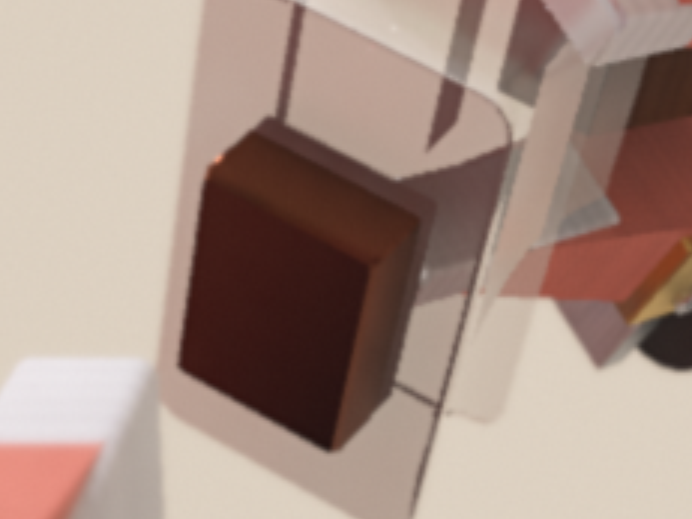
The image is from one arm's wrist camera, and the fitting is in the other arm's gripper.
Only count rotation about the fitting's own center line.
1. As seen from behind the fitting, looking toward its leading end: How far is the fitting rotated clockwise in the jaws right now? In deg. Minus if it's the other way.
17.6
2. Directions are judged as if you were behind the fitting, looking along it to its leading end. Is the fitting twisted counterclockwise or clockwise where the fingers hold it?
Clockwise
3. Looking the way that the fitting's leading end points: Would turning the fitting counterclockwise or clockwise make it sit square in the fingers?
Counterclockwise
